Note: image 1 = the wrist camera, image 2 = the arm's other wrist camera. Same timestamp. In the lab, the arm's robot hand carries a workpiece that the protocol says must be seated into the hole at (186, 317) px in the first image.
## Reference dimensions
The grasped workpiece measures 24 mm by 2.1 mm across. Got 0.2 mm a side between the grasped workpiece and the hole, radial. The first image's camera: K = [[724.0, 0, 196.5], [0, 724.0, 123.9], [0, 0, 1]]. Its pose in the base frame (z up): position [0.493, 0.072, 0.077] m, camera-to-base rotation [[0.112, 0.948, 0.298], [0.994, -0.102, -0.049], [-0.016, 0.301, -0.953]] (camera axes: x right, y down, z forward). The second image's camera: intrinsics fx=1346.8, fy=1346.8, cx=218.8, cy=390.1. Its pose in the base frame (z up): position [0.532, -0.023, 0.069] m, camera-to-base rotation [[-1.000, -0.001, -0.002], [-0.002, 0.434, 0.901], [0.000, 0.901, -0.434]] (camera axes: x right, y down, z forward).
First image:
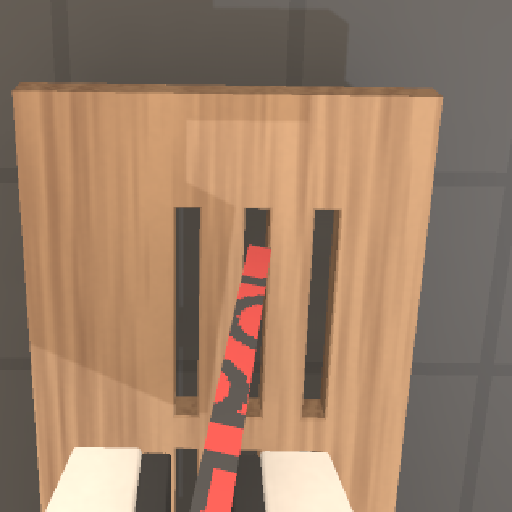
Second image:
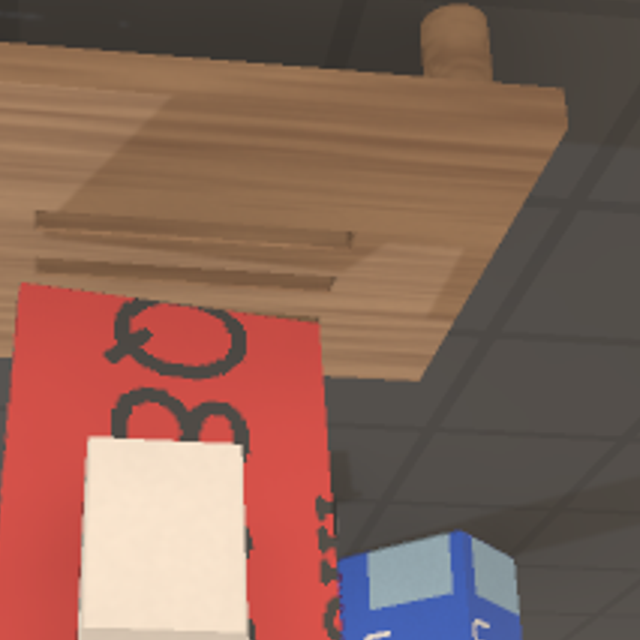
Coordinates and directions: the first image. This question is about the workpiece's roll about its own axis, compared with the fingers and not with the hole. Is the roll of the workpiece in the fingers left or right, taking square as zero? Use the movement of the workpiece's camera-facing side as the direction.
right
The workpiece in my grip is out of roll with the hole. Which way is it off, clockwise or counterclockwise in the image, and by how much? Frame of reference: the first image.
Clockwise, by 7°.
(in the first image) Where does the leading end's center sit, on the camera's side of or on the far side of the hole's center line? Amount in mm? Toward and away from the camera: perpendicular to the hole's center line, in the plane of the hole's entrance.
1.6 mm to the far side
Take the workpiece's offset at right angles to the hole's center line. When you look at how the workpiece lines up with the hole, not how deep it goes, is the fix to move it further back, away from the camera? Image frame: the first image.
No
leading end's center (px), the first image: (241, 353)
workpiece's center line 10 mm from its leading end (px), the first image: (228, 424)
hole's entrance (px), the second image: (196, 231)
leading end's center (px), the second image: (170, 309)
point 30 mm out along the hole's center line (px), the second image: (192, 609)
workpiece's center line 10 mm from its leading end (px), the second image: (169, 414)
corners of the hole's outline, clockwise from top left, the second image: (37, 211), (354, 233), (348, 250), (37, 229)
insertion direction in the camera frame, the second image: [0.00, -0.90, 0.43]
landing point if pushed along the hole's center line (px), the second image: (171, 266)
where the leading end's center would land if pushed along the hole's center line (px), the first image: (240, 330)
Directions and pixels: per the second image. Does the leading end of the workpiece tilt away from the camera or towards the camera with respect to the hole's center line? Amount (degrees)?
9° away
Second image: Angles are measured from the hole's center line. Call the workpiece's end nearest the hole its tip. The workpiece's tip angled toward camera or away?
away
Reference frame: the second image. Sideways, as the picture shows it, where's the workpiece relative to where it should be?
Too far left
